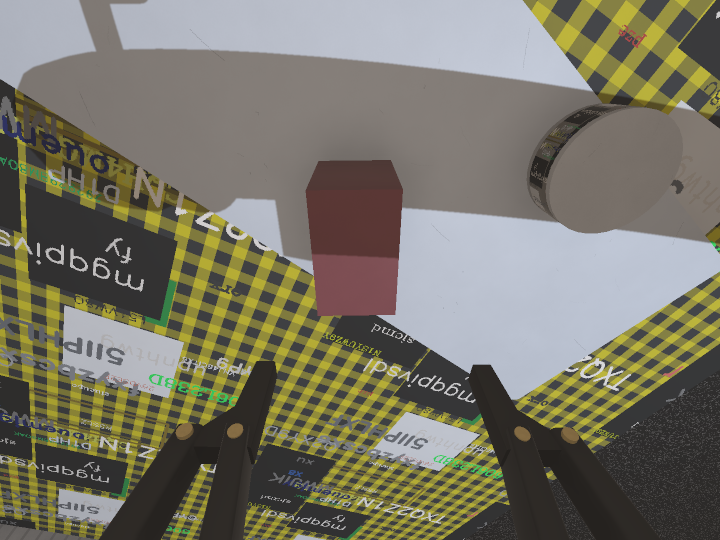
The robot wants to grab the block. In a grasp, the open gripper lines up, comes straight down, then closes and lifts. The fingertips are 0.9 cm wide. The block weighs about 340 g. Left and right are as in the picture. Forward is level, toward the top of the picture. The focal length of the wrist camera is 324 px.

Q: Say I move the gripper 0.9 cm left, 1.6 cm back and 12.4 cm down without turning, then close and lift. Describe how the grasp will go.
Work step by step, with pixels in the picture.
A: Open fingertips: [302, 255] and [404, 258]
Their height above the table: 4.2 cm
Way in: clear.
The fingers overlap it by 3.2 cm from their tips.
Width at the pads: 5.5 cm
Once gripped, the pads press on it head-on.
Weight: about 340 g
Center of mass: [355, 235], 1.6 cm horizontally from the middle of where it's gripped
The pads can hold that.
Answer: It's held firmly, and lifts cleanly.

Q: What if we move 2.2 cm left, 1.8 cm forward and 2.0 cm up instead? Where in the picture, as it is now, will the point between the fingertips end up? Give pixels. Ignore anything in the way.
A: [307, 382]

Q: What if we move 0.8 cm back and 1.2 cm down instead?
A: [372, 361]
